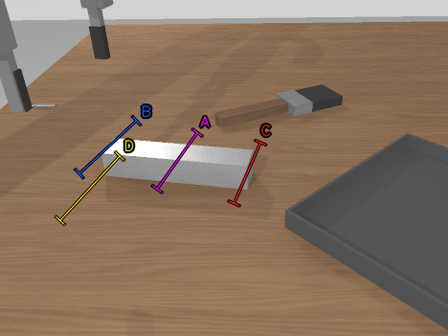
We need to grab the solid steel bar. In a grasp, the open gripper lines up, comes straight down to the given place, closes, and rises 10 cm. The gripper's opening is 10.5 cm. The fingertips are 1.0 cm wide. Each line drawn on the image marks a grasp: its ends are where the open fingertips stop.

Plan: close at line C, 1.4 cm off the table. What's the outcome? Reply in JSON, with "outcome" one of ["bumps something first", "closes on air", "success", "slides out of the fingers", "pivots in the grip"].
{"outcome": "pivots in the grip"}
